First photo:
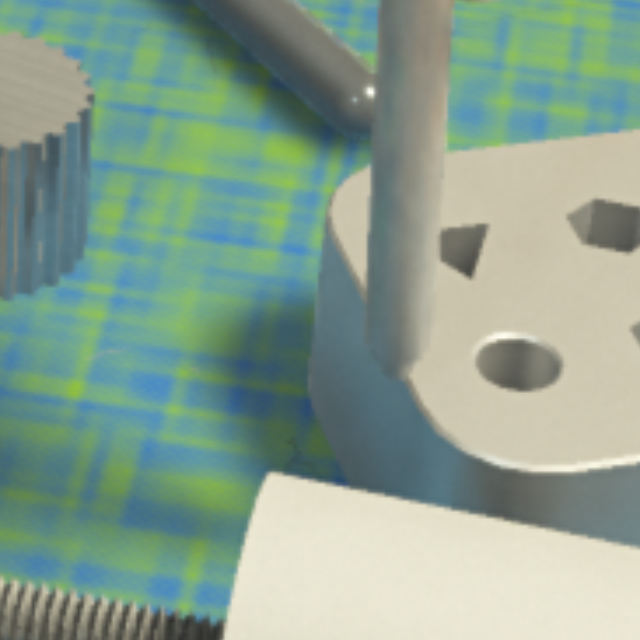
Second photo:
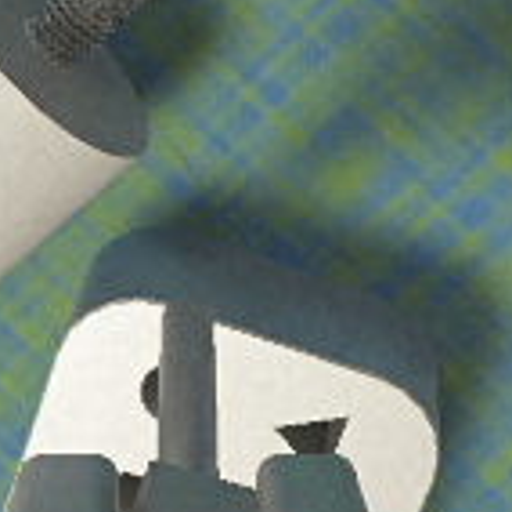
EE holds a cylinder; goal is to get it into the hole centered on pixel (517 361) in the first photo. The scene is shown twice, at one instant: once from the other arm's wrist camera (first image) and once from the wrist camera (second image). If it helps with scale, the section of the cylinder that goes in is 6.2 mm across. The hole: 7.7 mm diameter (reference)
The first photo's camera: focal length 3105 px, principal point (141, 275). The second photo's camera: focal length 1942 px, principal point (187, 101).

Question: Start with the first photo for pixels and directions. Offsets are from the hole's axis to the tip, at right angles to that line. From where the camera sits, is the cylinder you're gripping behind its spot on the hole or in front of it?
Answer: In front
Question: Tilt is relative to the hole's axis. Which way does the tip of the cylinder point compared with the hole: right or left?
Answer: Right
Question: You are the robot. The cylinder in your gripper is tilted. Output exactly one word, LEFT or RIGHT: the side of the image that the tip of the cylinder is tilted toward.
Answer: RIGHT
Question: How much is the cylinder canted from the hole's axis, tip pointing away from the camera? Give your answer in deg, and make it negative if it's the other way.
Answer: -5
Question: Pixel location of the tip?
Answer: (396, 372)
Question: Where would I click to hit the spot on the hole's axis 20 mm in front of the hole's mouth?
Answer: (545, 185)
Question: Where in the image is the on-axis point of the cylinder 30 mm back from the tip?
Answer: (412, 79)
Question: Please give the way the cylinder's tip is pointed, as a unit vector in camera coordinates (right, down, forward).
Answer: [0.00, 0.84, 0.54]
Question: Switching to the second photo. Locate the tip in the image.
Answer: (187, 306)
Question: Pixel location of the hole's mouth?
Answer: (174, 394)
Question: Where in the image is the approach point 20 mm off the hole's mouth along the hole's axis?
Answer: (154, 480)
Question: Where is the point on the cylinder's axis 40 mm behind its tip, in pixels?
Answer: (187, 489)
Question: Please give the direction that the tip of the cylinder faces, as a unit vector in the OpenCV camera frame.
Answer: [0.00, -0.34, 0.94]
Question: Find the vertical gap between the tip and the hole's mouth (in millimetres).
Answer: 2.5 mm
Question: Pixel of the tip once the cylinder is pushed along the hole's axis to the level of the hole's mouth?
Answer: (189, 297)
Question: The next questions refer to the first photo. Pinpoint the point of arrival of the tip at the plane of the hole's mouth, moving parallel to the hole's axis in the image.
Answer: (393, 394)
